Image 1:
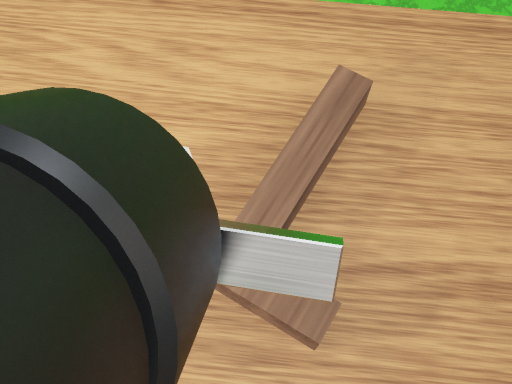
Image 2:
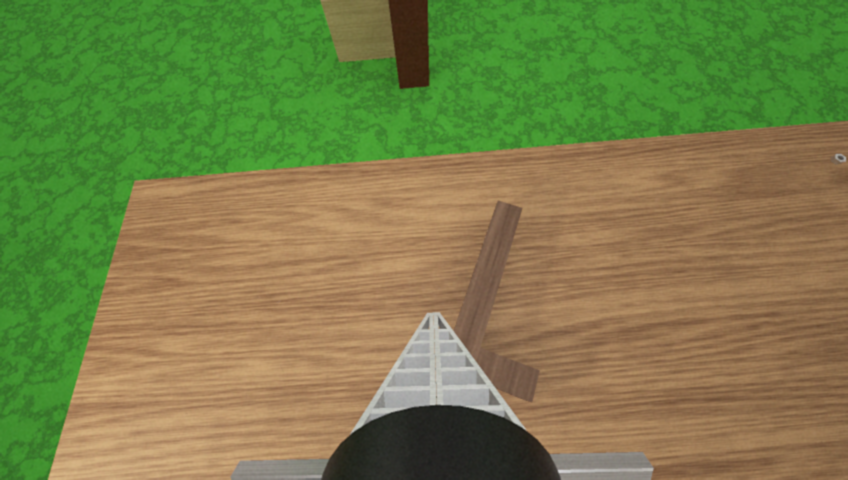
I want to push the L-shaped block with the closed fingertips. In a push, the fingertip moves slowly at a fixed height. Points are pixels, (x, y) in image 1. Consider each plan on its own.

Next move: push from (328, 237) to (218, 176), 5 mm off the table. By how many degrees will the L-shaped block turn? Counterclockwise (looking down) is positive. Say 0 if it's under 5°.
-29

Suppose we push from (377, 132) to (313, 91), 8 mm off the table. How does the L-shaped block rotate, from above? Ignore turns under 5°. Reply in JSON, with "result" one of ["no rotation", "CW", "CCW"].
{"result": "CCW"}

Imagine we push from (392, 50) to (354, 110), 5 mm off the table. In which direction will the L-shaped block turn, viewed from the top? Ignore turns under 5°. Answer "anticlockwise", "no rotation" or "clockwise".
no rotation

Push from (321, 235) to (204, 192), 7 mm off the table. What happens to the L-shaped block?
It slides, and turns clockwise by about 30° (seen from above).

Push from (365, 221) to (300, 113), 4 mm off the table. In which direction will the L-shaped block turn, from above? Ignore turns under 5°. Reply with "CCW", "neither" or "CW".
CCW

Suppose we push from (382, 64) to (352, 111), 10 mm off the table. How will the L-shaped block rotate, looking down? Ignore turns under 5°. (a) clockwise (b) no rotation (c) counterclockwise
b

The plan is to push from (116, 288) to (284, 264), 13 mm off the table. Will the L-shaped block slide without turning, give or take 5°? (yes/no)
no

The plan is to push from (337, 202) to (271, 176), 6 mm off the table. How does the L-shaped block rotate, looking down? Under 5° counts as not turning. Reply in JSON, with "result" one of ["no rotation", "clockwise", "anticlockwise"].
{"result": "anticlockwise"}

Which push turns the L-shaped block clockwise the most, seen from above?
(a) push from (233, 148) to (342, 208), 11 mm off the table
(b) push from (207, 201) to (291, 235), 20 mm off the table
(a)
